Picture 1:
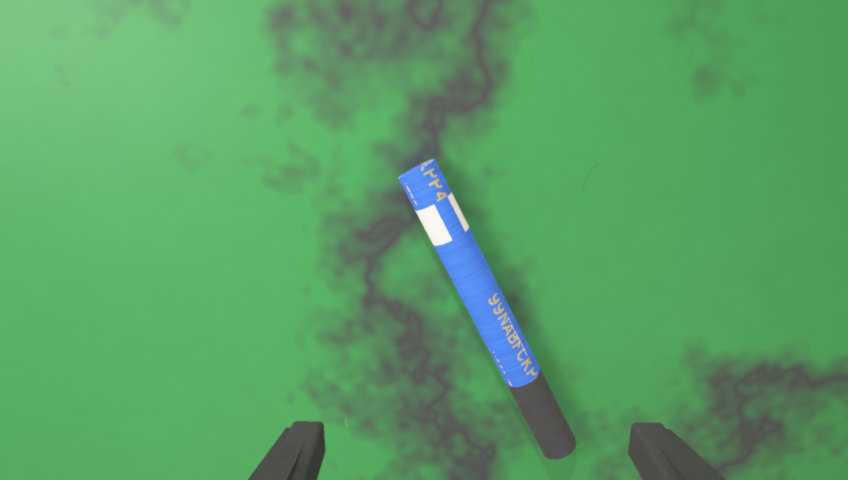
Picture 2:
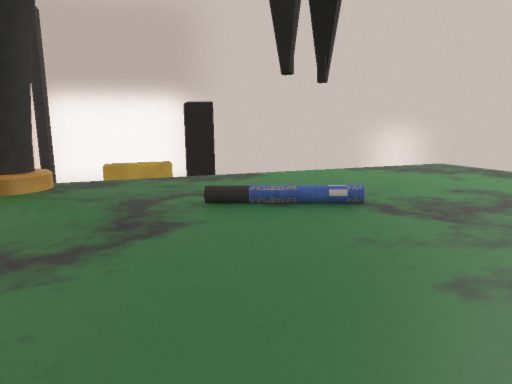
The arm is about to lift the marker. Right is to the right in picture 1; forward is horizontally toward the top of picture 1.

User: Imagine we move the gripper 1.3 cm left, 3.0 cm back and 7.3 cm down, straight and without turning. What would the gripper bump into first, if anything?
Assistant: Nothing

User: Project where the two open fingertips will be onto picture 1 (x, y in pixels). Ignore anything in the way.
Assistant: [334, 382] and [514, 383]
